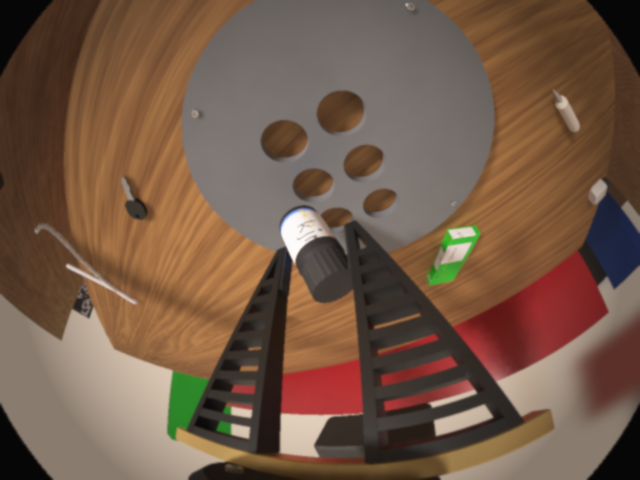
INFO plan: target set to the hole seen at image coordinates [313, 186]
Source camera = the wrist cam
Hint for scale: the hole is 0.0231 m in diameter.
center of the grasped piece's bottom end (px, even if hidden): (298, 221)
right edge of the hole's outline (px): (334, 186)
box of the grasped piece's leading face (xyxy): [282, 206, 313, 234]
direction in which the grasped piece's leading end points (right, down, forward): [-0.39, -0.62, 0.68]
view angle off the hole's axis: 34 degrees
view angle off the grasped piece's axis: 40 degrees
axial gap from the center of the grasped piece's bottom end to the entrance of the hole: 14.8 mm
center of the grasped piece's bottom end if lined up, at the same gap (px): (314, 203)
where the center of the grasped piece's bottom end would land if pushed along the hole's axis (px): (298, 203)
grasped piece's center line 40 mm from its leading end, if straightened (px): (297, 287)

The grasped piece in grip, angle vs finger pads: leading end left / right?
left

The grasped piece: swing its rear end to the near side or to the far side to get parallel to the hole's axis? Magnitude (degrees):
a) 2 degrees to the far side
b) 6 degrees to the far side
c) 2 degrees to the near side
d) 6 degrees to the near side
b

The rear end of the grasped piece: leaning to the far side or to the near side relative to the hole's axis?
near side

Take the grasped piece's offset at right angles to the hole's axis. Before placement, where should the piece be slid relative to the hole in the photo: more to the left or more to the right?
It should be slid more to the right.

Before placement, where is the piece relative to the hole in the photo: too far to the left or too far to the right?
It's too far to the left.

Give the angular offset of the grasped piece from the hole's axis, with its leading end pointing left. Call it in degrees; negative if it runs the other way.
20

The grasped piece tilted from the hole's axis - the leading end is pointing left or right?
left

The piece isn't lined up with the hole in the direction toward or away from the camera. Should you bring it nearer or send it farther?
Nearer
